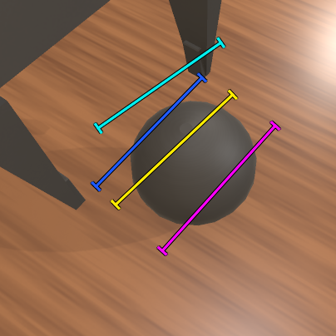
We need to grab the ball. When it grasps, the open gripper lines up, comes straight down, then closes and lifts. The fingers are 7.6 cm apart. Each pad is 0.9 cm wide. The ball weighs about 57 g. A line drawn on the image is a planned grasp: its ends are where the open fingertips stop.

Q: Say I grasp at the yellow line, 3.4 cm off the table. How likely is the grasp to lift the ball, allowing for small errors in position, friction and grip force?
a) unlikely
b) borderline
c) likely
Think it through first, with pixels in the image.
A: Open fingertips: [115, 204] and [232, 94]
Way in: clear.
The fingers overlap it by 2.2 cm from their tips.
Width at the pads: 5.3 cm
Once gripped, the pads press on it about 15° from head-on.
Weight: about 57 g
Center of mass: [194, 163], 0.9 cm horizontally from the middle of where it's gripped
The pads can hold that.
Answer: c
